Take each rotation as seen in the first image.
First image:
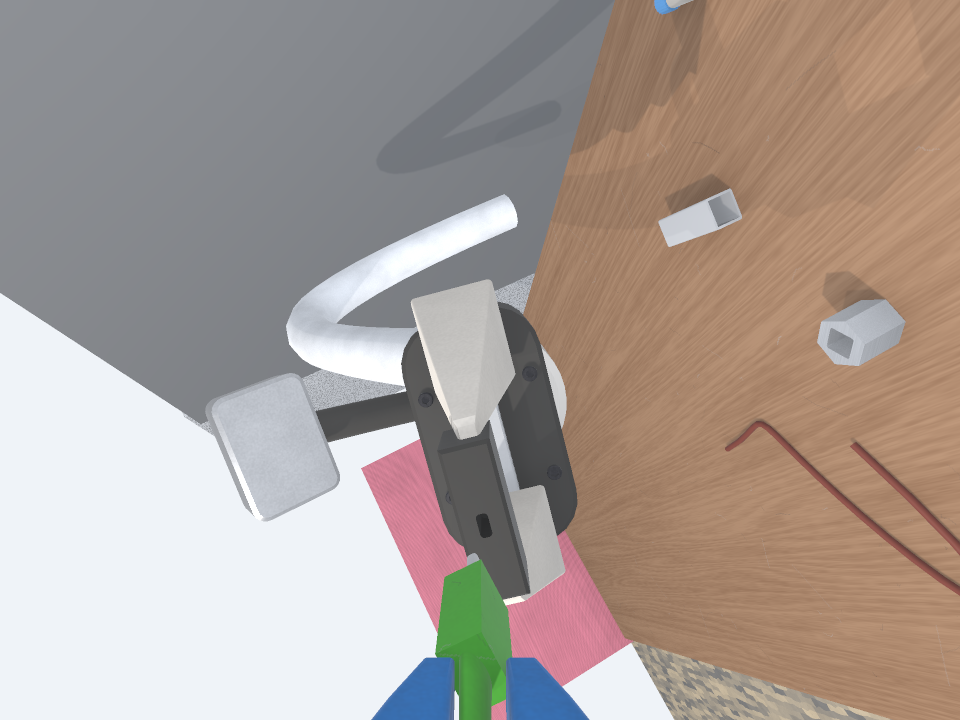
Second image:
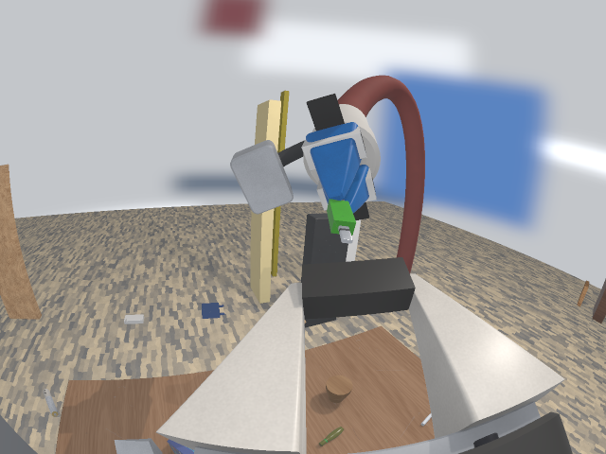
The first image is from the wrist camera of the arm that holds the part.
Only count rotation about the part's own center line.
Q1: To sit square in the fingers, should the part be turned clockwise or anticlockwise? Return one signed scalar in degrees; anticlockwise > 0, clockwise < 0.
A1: -27.1

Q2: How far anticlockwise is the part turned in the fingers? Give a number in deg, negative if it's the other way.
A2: 27.1
